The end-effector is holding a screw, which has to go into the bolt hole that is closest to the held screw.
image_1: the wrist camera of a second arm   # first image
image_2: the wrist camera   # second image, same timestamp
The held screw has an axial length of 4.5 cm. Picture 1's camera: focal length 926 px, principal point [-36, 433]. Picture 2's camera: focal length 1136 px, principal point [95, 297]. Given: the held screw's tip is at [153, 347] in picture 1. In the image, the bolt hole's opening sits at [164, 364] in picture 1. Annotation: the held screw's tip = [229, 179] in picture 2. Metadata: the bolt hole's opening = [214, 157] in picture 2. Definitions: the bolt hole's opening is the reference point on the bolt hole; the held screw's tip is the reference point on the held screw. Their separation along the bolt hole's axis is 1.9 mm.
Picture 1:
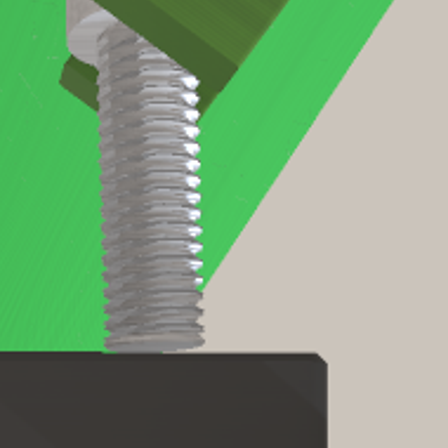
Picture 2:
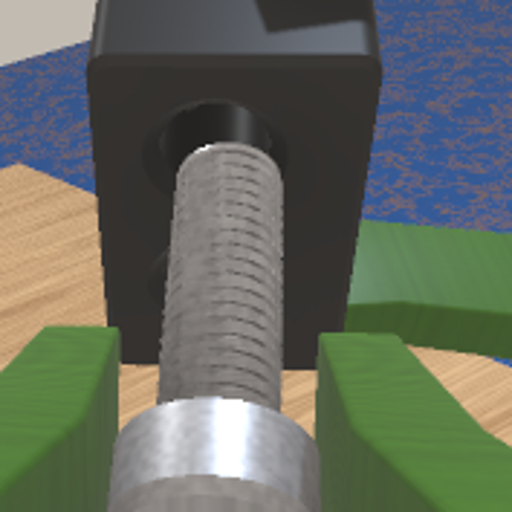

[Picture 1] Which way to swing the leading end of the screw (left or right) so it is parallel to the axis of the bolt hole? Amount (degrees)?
Left, 1.5 deg
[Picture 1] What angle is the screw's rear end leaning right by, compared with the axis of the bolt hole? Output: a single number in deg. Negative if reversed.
-1.5
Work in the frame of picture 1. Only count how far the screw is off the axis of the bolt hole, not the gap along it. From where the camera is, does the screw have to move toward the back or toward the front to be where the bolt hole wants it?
back
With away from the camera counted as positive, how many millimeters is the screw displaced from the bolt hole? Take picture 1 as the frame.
-2.0 mm
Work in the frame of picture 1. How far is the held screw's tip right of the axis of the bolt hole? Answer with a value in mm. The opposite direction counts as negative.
-1.3
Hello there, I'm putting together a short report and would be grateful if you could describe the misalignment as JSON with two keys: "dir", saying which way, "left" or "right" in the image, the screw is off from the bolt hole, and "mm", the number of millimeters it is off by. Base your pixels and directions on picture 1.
{"dir": "left", "mm": 1.3}
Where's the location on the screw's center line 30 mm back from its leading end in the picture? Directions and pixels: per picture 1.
[147, 93]
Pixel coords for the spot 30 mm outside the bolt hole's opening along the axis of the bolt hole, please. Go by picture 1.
[165, 111]
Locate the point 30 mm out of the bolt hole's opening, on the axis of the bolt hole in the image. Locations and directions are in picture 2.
[208, 367]
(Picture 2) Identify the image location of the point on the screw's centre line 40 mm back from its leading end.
[214, 489]
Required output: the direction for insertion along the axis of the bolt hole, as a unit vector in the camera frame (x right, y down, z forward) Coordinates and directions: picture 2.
[0.09, -0.74, 0.66]
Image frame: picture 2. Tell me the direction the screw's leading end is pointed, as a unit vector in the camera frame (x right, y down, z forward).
[0.11, -0.76, 0.64]
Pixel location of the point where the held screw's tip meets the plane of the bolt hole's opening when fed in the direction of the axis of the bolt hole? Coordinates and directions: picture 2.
[229, 168]
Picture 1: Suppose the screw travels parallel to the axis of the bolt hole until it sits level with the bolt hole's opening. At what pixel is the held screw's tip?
[153, 363]
